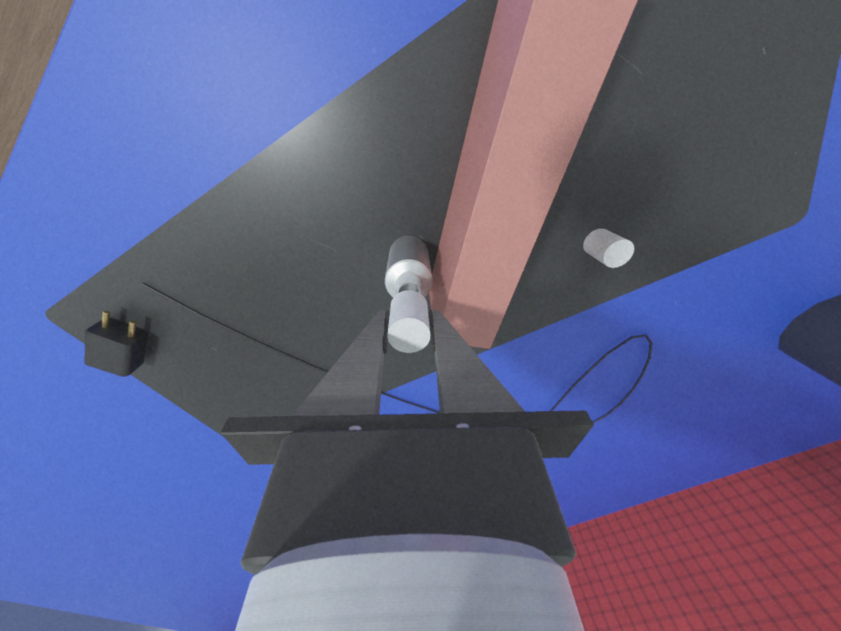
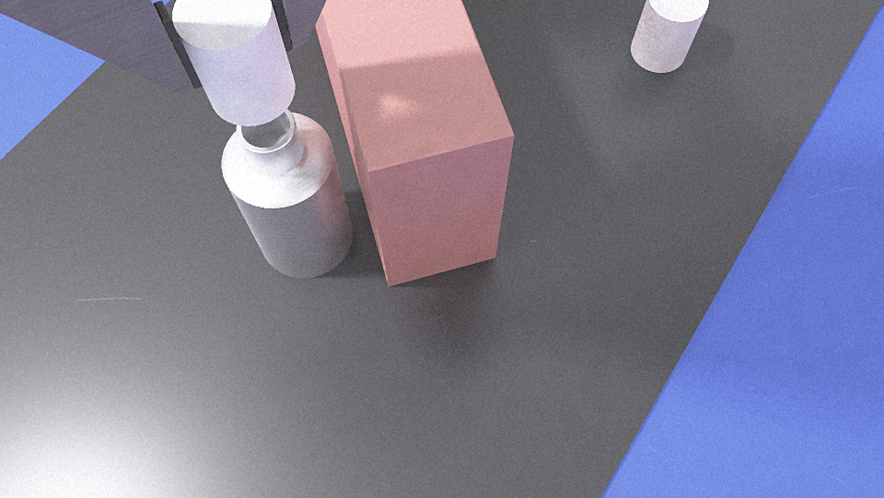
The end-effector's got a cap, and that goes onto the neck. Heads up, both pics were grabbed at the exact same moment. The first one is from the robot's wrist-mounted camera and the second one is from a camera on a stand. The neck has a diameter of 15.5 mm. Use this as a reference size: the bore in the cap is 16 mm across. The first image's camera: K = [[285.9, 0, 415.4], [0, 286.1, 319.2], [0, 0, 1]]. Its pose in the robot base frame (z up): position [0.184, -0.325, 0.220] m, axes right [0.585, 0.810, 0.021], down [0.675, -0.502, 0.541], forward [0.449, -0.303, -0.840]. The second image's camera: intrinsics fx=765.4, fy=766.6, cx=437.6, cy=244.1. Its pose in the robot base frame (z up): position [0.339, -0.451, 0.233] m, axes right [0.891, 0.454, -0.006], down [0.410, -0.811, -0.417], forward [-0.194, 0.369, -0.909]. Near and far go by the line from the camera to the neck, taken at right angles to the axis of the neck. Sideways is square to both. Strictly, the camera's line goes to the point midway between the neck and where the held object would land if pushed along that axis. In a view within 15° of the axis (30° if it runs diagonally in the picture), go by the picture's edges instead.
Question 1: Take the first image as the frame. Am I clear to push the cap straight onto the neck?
Yes. It's lined up and straight, so guide it straight on.
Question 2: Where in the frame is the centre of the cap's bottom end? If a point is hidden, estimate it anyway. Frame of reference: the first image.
(409, 306)
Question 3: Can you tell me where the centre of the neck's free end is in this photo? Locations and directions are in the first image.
(408, 293)
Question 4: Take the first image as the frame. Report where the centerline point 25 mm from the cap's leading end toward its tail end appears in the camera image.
(408, 332)
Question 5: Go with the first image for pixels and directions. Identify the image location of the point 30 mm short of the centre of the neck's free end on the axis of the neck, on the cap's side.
(408, 320)
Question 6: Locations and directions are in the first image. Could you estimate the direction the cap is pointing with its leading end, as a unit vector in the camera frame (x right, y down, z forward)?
[-0.02, -0.55, 0.84]
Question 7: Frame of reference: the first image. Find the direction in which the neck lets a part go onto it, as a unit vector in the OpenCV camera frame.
[-0.02, -0.54, 0.84]
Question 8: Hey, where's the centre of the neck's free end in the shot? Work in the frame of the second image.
(265, 126)
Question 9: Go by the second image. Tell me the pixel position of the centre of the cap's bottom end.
(252, 90)
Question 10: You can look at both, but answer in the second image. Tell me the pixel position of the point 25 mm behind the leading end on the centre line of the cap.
(225, 20)
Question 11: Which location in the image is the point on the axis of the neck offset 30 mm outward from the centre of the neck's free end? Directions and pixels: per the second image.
(237, 52)
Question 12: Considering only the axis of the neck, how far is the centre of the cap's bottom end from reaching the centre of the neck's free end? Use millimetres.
16 mm
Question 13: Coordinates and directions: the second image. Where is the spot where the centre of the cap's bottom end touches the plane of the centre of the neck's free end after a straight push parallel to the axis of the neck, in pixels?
(266, 126)
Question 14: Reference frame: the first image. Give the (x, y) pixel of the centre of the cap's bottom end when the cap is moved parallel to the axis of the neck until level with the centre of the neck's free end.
(409, 293)
